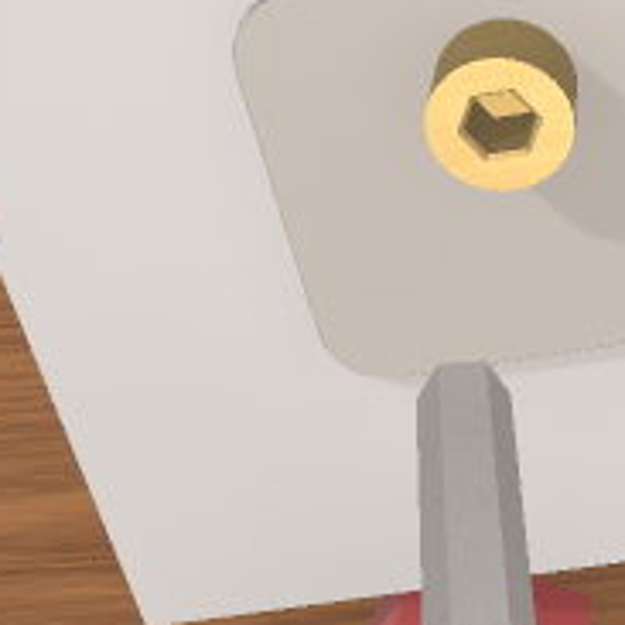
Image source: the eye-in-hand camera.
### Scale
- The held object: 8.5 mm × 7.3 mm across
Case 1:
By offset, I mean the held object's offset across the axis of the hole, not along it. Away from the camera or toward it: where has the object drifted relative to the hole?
Toward it
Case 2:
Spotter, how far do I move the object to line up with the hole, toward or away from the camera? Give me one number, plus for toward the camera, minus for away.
-2.8 mm
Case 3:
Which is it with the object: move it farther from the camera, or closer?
Move it farther from the camera, 2.8 mm.
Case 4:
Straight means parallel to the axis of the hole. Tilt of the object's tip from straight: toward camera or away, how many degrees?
Away, 3°
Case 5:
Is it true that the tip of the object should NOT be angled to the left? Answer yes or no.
yes
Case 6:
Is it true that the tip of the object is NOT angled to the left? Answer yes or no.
no
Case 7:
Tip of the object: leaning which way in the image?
Left
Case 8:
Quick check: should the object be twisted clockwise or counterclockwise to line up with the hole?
counterclockwise
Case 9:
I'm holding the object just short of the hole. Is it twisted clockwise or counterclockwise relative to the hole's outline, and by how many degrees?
Clockwise, 11 degrees.
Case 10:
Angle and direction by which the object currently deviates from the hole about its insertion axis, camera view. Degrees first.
11° clockwise
